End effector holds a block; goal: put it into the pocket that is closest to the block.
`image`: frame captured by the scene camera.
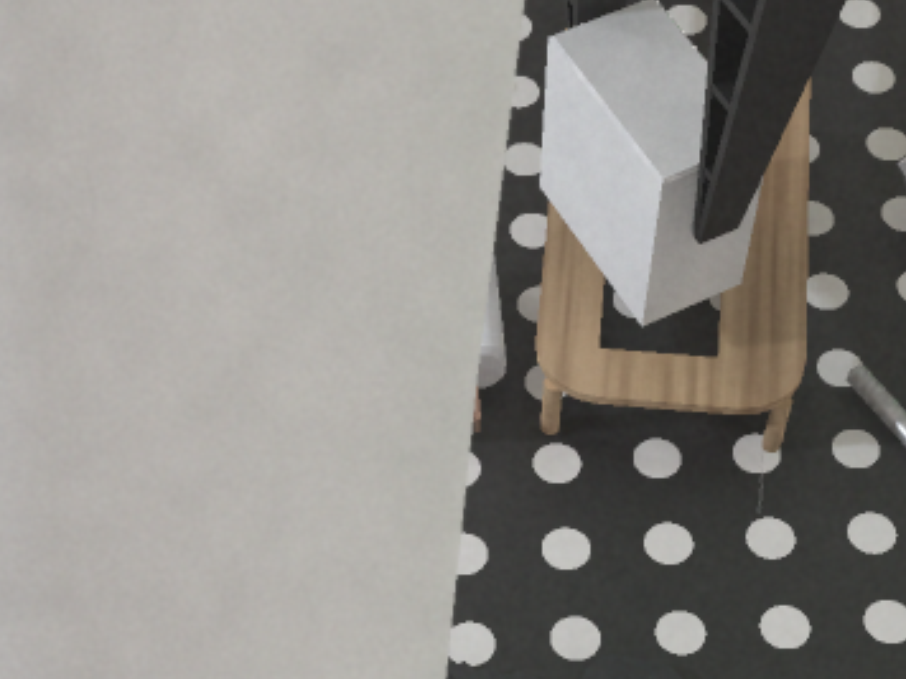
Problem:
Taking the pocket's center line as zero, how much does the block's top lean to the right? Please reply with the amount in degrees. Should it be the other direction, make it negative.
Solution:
-0.1

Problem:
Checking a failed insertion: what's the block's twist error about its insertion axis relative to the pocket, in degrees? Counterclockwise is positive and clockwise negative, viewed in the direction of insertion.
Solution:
33.7°
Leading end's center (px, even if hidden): (638, 236)
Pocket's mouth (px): (663, 271)
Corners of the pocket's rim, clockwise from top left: (611, 189), (725, 198), (719, 357), (598, 348)
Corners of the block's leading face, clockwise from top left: (543, 189), (634, 152), (735, 284), (642, 325)
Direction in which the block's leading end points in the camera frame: [-0.01, 0.44, 0.90]
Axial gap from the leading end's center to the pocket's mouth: 11.4 mm
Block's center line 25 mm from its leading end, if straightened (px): (647, 167)
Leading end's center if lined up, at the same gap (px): (668, 241)
